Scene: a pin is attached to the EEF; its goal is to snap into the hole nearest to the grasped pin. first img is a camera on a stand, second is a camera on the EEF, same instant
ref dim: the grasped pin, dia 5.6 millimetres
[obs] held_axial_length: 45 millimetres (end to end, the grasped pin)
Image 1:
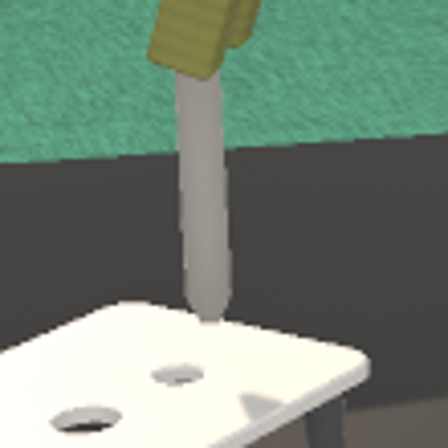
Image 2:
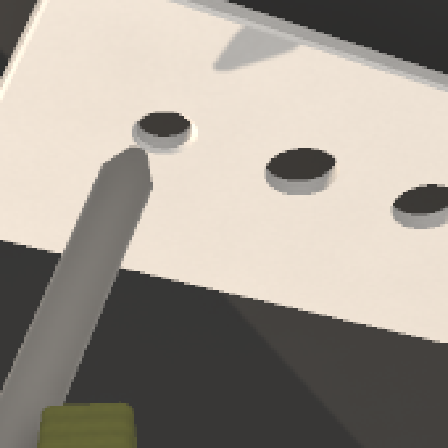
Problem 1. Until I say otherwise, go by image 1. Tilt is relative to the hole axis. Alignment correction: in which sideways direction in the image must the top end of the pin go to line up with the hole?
Left

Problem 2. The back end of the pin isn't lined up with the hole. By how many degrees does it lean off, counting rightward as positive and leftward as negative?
+2°

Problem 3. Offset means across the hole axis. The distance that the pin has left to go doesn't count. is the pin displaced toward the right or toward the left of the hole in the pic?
toward the right

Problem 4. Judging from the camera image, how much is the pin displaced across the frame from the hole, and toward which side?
4.3 mm toward the right

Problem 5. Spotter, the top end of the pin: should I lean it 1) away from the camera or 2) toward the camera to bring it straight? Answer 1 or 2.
2

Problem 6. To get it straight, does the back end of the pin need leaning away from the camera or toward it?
Toward the camera

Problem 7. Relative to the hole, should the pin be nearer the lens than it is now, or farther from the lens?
Nearer
